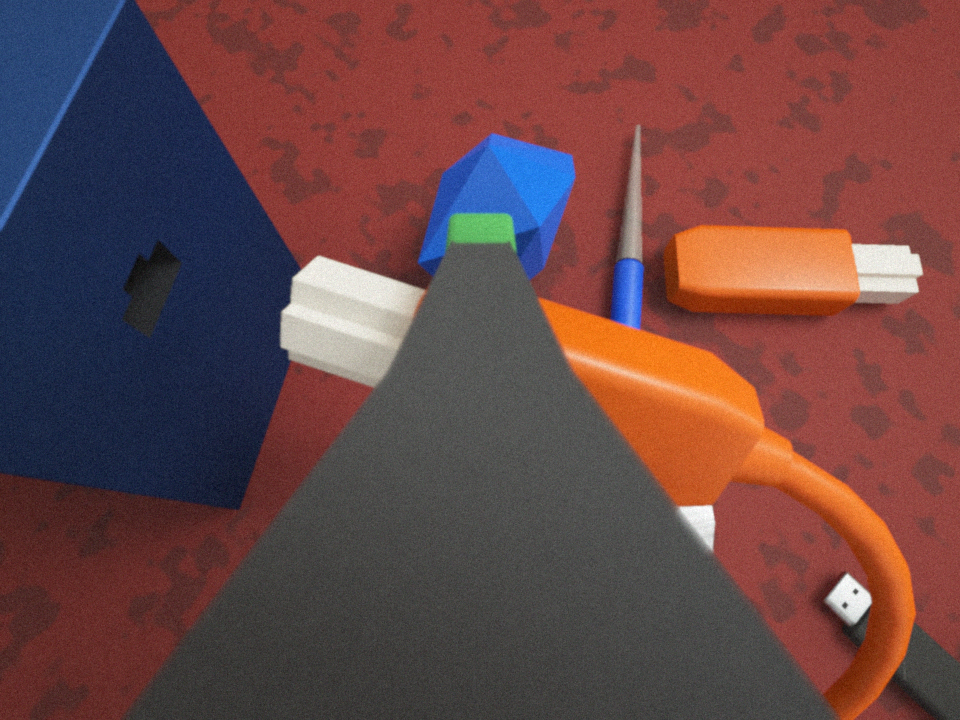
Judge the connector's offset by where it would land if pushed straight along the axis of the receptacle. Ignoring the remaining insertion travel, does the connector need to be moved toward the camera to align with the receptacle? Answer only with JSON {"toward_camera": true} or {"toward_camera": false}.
{"toward_camera": false}

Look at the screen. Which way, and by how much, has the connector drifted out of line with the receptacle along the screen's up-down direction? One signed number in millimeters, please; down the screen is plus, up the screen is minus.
-1.9 mm

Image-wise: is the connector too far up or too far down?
Too far up

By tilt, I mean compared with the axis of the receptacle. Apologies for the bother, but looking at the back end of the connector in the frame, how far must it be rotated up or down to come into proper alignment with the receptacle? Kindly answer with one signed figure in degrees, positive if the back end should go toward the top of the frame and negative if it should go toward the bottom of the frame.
+5°

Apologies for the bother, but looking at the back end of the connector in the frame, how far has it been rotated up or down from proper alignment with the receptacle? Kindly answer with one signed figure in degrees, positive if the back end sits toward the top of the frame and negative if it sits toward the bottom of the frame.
-5°

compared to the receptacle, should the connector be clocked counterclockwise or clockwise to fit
clockwise

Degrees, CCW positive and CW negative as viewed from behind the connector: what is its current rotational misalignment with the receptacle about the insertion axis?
52°

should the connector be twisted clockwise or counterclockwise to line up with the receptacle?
clockwise
